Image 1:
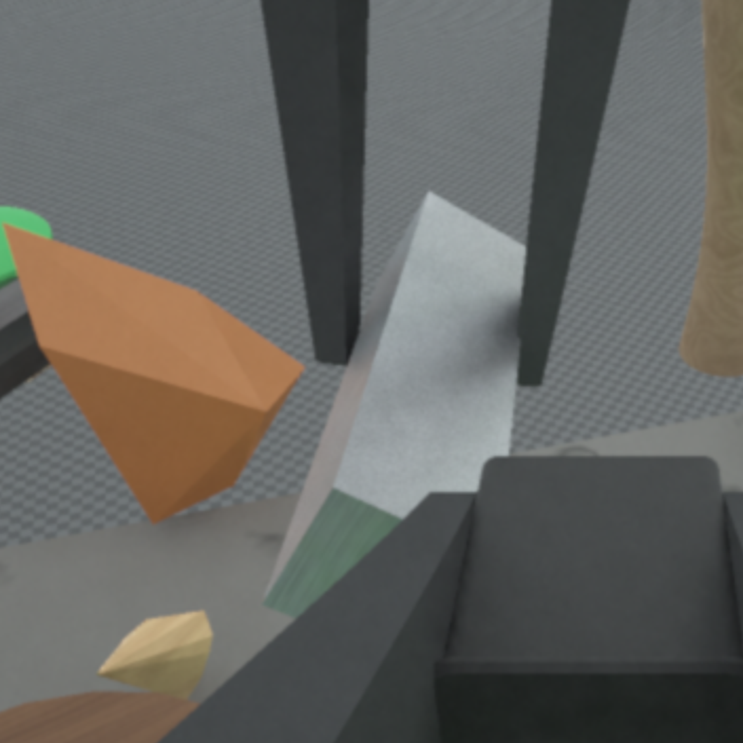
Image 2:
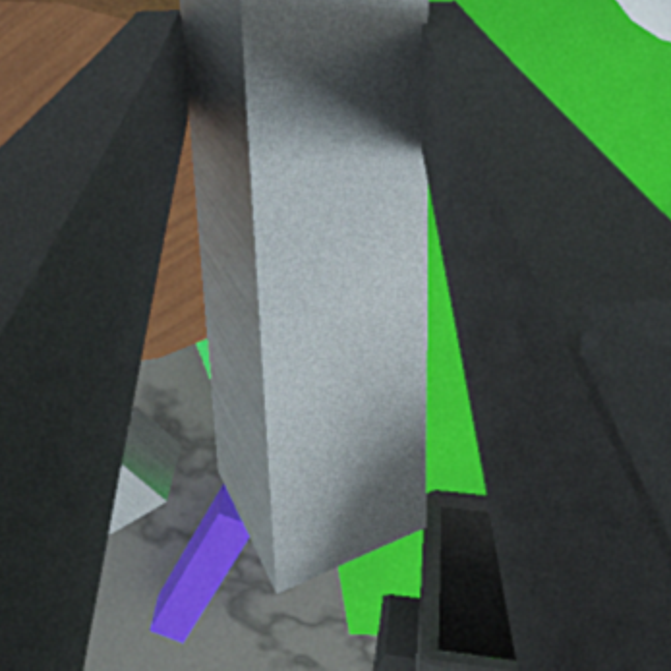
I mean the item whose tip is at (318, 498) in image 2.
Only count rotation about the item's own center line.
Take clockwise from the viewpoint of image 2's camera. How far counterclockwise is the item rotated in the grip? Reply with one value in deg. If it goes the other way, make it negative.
25
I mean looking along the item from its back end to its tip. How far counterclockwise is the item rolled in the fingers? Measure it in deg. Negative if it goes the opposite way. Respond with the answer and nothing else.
25
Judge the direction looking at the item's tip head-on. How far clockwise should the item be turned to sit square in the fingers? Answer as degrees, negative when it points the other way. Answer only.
-25
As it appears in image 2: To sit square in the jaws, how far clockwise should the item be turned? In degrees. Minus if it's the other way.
25
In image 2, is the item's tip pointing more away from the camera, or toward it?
Away
